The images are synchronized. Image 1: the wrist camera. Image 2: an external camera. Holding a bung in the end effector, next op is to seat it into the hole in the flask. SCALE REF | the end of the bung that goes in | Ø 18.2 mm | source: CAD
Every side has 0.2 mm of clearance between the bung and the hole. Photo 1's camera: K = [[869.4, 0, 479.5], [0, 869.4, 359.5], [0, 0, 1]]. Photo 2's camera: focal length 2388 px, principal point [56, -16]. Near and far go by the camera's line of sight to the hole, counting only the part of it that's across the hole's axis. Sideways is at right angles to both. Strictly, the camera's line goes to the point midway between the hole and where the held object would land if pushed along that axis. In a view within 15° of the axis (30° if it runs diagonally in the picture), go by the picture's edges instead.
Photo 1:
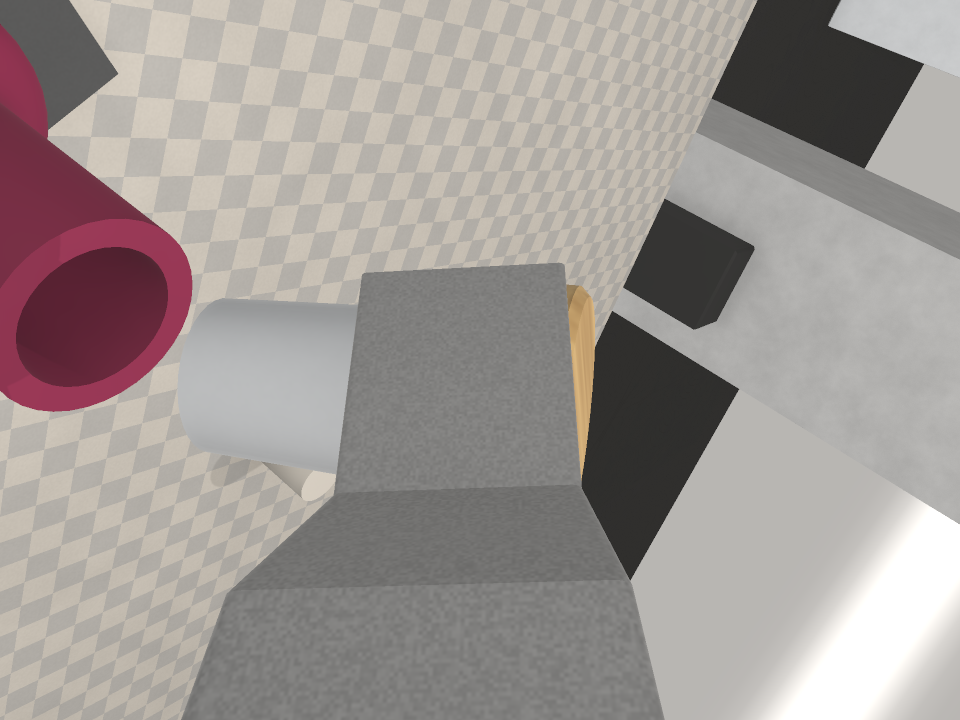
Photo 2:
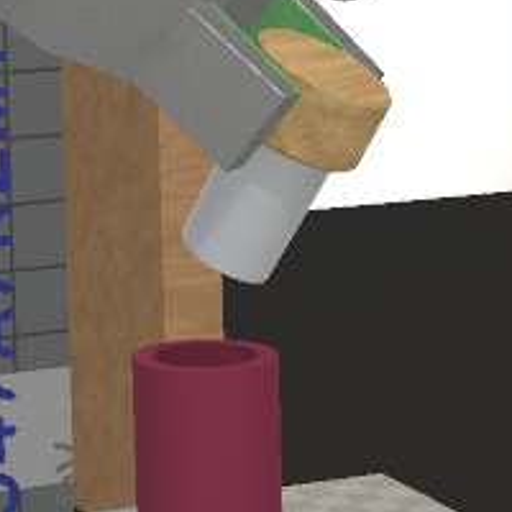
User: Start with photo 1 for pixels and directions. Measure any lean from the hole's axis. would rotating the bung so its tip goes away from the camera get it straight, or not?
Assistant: yes
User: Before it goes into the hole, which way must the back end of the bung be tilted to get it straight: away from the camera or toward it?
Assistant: The back end must be tilted 2° toward the camera.
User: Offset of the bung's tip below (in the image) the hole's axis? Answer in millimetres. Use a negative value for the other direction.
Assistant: -4.3
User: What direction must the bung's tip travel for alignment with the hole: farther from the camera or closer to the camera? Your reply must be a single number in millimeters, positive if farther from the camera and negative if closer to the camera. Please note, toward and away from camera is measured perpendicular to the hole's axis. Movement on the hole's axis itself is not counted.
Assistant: -0.6
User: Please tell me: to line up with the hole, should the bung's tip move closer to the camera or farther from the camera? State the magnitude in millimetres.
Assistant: 0.6 mm closer
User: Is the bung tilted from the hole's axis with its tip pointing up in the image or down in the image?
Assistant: down
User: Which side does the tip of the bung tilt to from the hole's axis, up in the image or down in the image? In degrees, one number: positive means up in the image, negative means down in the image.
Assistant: -30
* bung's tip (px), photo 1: [221, 375]
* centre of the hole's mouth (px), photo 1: [97, 318]
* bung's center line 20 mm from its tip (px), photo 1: [395, 394]
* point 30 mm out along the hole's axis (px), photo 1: [261, 466]
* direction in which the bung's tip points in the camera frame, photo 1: [-0.97, -0.10, 0.22]
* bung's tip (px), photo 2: [224, 255]
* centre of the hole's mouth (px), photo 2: [205, 355]
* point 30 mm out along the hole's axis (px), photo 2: [200, 185]
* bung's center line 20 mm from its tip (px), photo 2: [276, 158]
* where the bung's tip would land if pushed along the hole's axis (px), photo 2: [227, 357]
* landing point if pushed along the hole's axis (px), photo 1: [127, 294]
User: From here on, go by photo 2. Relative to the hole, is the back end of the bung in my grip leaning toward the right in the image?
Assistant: Yes
